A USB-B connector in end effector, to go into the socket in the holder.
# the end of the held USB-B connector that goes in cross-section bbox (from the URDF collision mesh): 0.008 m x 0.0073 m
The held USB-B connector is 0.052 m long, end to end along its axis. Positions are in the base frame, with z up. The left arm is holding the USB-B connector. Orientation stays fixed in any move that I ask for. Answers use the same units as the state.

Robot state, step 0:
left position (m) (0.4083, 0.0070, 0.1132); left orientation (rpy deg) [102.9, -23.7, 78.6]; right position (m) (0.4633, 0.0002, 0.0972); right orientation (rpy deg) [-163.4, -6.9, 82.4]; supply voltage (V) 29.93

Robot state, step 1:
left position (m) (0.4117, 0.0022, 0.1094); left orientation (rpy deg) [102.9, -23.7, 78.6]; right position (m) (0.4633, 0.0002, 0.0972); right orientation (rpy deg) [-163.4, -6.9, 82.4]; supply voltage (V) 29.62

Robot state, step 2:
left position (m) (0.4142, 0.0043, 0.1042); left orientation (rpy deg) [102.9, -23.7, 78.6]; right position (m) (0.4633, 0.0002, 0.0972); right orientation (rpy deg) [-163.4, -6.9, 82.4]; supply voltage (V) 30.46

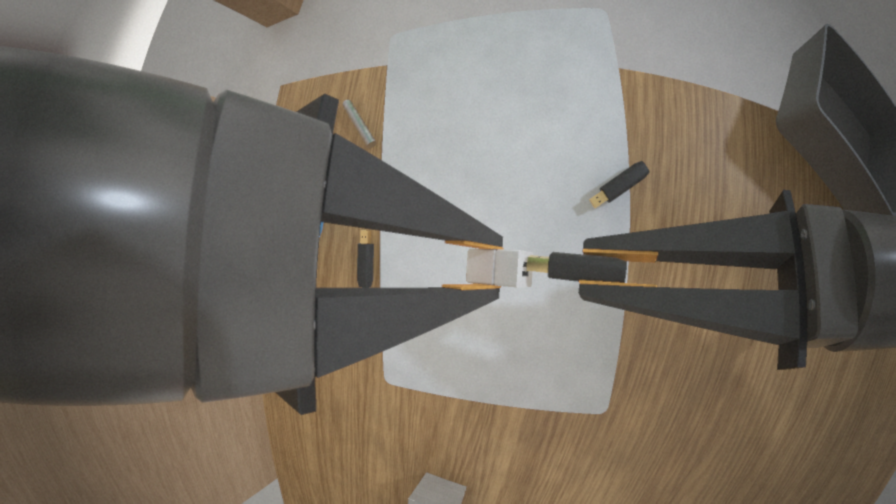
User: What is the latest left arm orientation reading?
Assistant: [102.9, -23.7, 78.6]
